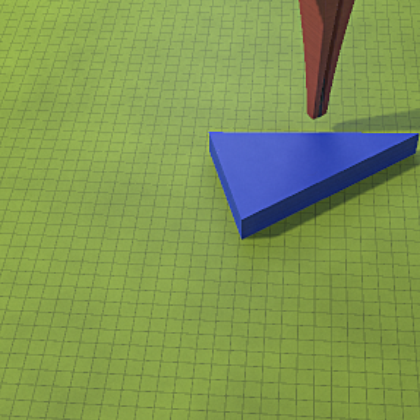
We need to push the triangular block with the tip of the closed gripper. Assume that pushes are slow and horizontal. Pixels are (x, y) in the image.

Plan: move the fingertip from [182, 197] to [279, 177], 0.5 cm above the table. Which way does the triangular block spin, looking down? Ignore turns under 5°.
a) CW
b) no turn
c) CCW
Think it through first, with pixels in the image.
In the image, it goes mostly right.
The center of mass is at [290, 170].
The push's line passes through the center of mass.
Pushing right, through the center of mass, slides it with almost no turn.
Answer: b
